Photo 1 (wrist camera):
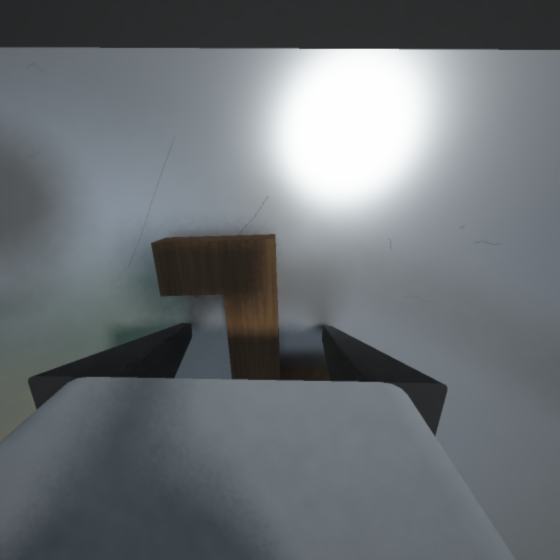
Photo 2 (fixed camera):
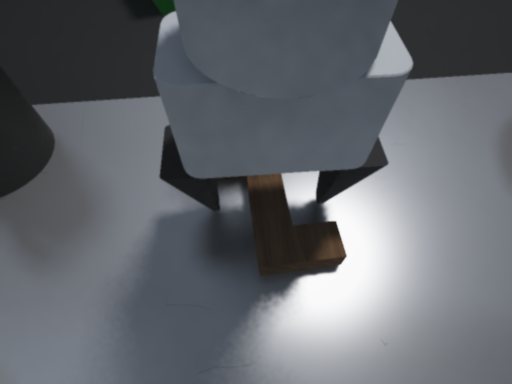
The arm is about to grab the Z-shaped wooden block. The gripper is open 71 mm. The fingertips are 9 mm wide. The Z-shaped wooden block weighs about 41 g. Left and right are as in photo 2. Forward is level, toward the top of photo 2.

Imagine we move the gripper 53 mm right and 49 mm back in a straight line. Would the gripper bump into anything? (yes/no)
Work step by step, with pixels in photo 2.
Path of the gripper's tip: (268, 202) to (350, 268)
Height above the table: 4 mm to 4 mm
After 35 mm, a finger hits the Z-shaped wooden block at (253, 219).
Answer: yes
